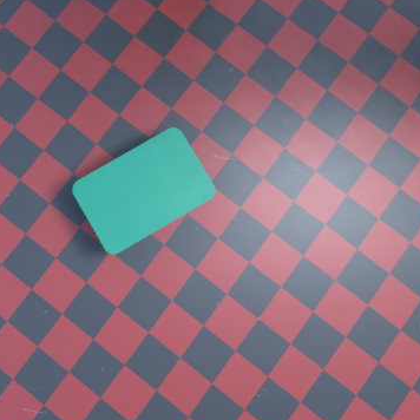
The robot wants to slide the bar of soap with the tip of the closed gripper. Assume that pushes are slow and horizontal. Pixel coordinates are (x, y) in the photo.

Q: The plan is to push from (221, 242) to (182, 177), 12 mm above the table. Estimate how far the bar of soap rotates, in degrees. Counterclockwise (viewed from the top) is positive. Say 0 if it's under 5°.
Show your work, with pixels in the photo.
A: In the photo, it goes mostly up.
The center of mass is at (141, 190).
The push's line passes right of the center of mass.
Pushing up, right of the center of mass, turns it counterclockwise.
Answer: 35
